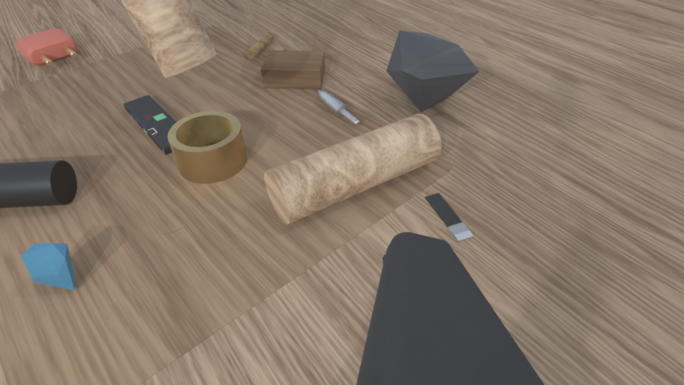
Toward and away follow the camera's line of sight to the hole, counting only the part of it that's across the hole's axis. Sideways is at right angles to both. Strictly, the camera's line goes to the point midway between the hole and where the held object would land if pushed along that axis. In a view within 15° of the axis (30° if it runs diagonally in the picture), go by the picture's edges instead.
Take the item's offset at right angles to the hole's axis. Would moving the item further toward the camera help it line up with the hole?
Yes
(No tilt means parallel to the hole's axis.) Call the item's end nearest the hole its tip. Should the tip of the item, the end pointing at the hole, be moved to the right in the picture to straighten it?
No
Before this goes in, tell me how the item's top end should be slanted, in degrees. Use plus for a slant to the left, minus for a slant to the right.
-14°
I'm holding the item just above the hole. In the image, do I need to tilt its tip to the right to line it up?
No
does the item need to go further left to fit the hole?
yes
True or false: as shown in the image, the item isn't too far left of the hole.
True
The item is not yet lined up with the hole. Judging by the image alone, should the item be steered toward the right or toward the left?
Toward the left
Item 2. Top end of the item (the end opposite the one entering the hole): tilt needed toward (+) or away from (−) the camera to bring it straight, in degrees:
19°
